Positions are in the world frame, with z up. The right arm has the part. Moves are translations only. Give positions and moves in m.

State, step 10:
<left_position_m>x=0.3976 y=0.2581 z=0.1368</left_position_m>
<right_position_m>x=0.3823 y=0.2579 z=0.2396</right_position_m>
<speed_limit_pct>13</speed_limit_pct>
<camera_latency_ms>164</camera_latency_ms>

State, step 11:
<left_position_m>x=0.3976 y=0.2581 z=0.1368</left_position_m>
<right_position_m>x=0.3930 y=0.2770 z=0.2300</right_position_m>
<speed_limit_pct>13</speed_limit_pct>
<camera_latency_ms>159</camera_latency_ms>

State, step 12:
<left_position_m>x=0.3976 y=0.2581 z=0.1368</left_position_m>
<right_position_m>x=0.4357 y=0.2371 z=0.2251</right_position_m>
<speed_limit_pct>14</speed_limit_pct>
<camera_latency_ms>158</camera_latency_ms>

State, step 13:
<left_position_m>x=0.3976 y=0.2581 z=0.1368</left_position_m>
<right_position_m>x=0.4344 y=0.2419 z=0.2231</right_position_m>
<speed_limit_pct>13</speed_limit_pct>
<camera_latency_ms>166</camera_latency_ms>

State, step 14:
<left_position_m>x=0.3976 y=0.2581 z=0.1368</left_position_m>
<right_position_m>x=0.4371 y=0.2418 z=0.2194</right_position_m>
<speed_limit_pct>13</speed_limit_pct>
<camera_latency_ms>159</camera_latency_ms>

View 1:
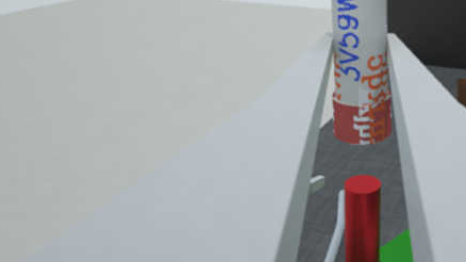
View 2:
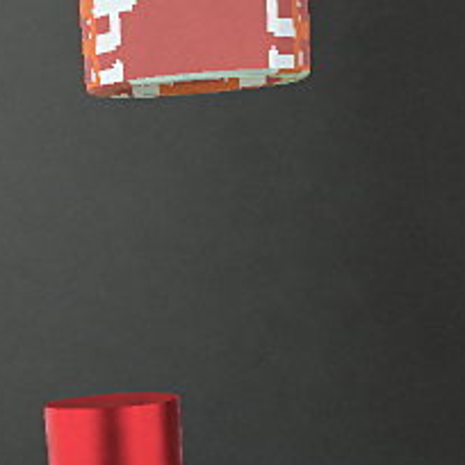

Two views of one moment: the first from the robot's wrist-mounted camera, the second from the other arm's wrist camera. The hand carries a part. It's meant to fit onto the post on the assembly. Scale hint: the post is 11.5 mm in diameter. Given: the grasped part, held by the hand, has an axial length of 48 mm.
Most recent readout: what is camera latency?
159 ms
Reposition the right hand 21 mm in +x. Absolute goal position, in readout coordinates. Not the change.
x=0.4581 y=0.2418 z=0.2194
